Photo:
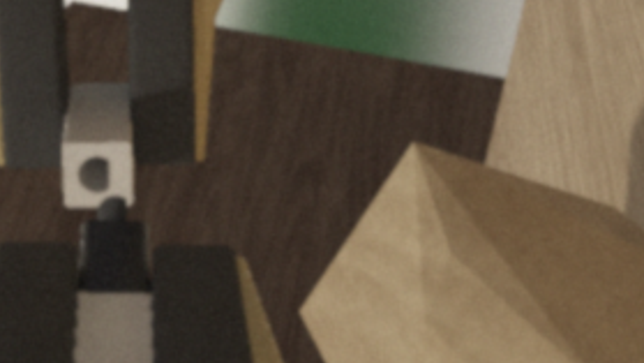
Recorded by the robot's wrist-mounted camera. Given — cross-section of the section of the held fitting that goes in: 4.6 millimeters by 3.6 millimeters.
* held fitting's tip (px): [115, 211]
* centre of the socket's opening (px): [97, 174]
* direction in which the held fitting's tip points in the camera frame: [0.03, -0.28, 0.96]
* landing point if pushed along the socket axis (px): [116, 169]

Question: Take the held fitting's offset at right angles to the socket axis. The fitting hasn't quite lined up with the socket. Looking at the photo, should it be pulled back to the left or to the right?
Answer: It should be pulled back to the left.

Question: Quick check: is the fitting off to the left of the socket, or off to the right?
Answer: It's off to the right.

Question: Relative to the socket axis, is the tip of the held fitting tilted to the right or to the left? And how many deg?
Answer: 0°

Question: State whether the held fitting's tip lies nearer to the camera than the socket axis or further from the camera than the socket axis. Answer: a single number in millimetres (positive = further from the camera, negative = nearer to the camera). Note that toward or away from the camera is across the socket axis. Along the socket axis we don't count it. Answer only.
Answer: -1.0

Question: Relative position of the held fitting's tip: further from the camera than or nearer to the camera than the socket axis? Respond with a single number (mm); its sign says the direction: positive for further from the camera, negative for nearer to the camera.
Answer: -1.0
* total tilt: 1°
